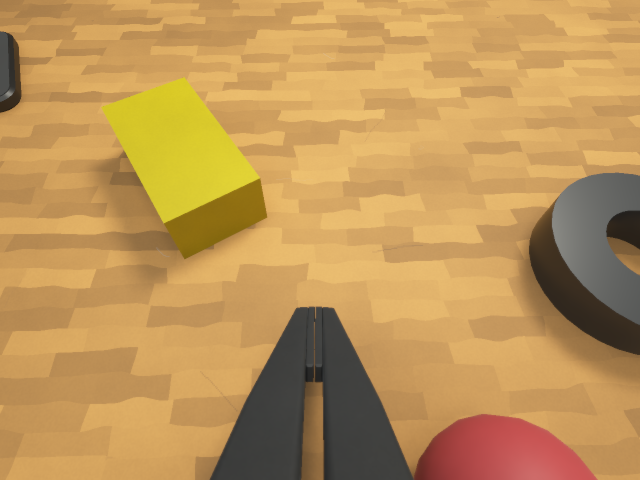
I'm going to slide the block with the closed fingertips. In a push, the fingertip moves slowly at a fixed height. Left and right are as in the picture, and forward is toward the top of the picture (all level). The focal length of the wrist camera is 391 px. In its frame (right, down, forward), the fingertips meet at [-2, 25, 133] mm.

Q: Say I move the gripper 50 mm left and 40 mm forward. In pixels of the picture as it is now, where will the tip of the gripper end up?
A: [189, 216]

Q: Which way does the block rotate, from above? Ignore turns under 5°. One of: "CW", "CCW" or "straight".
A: CW

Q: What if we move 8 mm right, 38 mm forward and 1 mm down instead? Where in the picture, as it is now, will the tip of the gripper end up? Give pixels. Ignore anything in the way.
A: [335, 224]

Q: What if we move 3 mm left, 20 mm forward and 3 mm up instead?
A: [306, 258]
